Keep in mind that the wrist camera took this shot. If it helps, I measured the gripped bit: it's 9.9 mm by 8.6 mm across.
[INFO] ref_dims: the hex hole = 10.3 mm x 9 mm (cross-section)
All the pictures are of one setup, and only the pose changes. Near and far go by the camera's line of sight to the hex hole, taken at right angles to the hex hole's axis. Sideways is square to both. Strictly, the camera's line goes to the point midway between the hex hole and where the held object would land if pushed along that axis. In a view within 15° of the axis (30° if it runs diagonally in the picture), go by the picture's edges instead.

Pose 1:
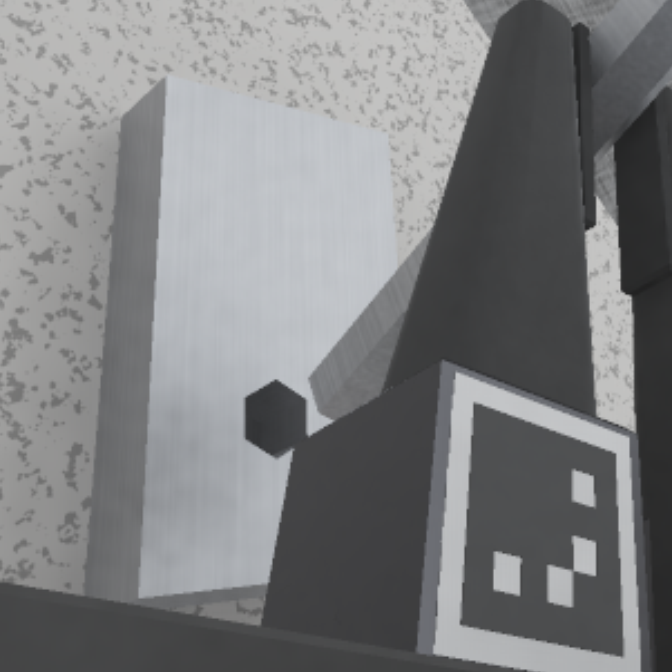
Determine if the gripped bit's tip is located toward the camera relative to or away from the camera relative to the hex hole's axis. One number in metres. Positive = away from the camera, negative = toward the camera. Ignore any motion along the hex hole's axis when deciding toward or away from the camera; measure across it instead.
-0.0006

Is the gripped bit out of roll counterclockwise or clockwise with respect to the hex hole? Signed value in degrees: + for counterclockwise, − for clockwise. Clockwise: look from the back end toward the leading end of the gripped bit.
1.3

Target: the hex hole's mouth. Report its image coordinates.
(276, 418)

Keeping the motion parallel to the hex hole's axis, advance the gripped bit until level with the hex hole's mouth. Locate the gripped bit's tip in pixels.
(276, 430)

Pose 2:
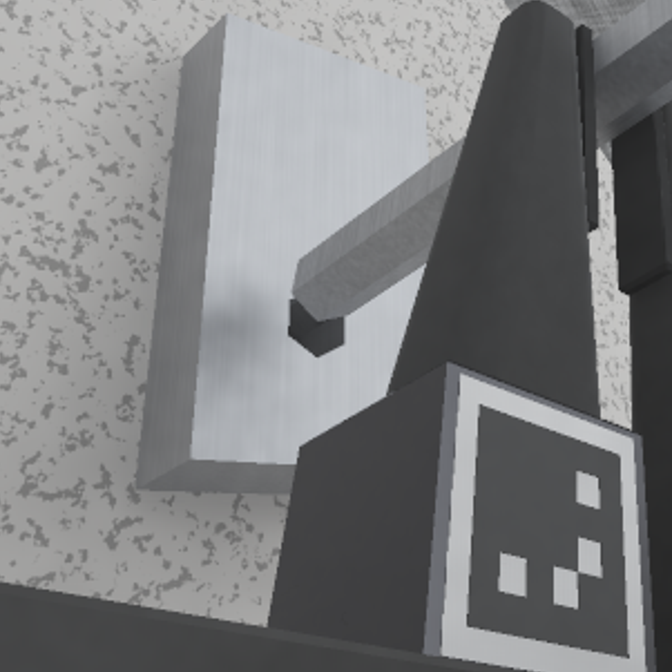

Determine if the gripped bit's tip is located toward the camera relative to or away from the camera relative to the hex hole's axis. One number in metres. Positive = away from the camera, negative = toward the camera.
-0.0034

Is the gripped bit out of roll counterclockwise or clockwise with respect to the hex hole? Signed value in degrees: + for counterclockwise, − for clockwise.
-11.2

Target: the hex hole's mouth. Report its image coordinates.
(317, 322)

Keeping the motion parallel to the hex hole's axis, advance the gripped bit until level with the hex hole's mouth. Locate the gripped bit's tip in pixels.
(286, 311)

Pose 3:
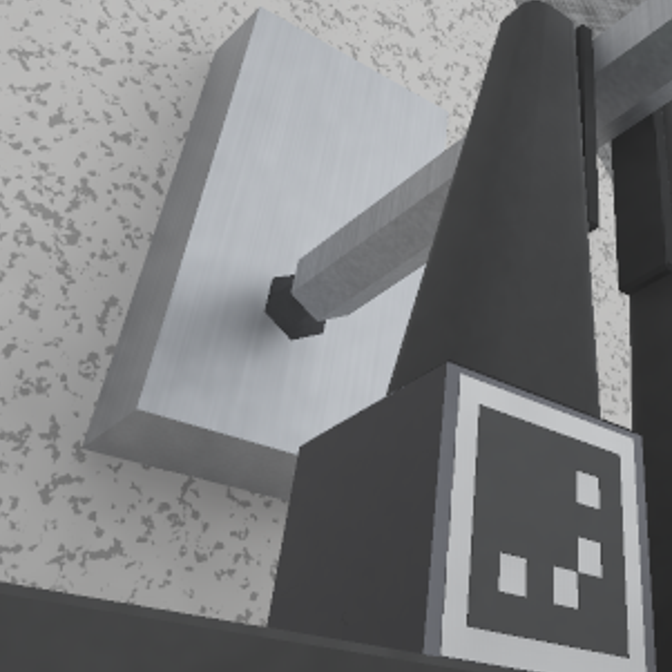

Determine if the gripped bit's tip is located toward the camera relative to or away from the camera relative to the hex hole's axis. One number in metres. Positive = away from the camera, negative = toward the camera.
0.0000

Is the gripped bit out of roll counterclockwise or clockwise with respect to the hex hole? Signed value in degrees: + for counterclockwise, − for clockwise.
0.0

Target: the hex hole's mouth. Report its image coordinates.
(298, 305)

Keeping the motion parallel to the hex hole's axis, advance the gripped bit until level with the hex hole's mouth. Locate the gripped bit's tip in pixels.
(298, 305)

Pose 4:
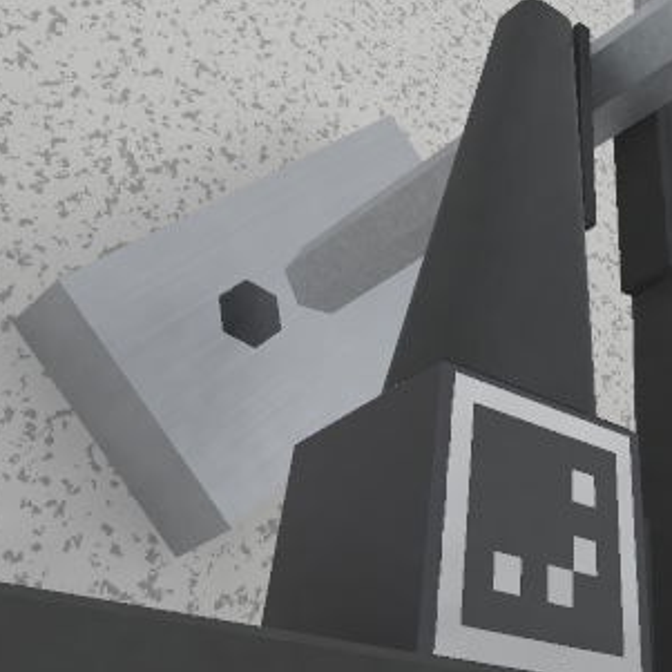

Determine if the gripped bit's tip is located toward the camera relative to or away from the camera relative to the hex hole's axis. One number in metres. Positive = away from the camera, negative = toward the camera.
-0.0007

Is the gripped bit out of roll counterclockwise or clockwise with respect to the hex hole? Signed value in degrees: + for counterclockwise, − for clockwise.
15.7

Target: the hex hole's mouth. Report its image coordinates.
(250, 313)

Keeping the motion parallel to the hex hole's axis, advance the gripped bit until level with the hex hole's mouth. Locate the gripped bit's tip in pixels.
(253, 324)

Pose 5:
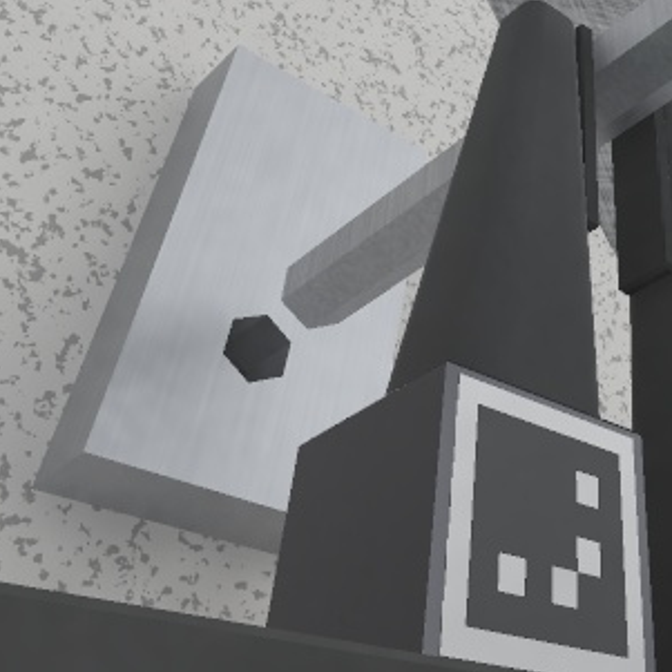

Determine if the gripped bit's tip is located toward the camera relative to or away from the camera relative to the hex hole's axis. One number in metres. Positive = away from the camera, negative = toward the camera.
0.0016

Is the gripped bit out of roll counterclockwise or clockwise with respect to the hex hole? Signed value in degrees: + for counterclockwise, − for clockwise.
2.4

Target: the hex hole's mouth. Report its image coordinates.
(258, 347)

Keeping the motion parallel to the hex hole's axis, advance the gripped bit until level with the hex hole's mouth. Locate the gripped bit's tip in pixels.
(260, 332)

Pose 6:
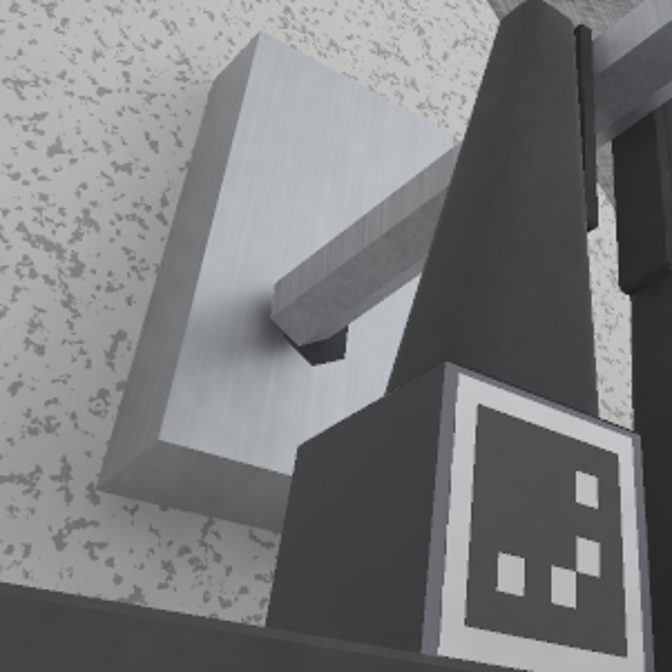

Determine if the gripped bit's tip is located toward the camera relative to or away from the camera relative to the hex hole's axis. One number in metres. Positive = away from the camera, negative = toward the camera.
-0.0016

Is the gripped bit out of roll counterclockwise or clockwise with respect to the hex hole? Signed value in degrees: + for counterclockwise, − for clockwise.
3.4

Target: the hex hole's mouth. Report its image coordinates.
(317, 330)

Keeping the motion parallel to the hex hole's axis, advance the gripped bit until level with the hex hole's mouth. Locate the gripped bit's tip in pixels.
(293, 317)

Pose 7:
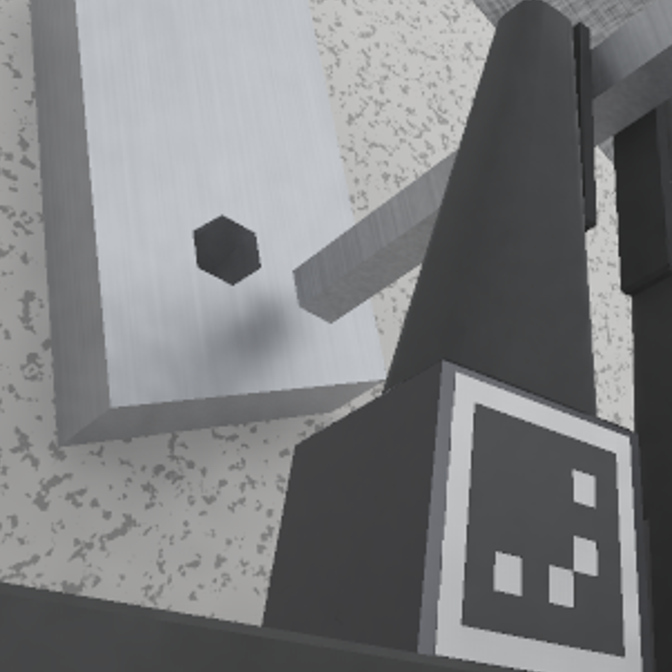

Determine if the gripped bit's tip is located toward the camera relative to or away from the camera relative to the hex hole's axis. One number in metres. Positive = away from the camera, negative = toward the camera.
0.0024

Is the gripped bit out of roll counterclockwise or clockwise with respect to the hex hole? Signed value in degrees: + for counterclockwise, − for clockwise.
0.0

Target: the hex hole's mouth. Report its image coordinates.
(227, 249)

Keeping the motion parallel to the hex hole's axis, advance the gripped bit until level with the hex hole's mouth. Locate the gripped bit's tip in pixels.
(295, 308)

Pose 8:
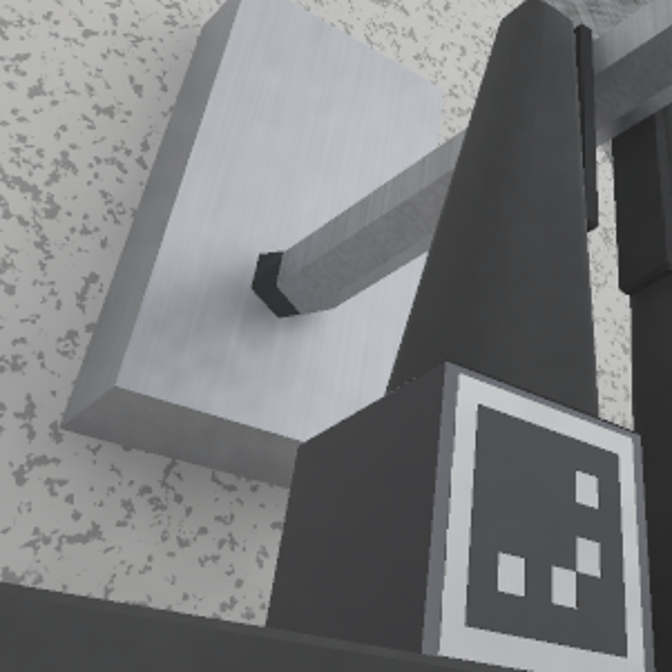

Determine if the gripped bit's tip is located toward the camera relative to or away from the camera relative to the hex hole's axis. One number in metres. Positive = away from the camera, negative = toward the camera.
0.0015

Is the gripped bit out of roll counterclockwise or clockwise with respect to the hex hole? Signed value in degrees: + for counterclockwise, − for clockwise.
0.0

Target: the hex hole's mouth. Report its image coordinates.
(286, 283)

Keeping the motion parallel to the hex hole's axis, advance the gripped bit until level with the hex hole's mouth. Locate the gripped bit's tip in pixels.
(300, 286)
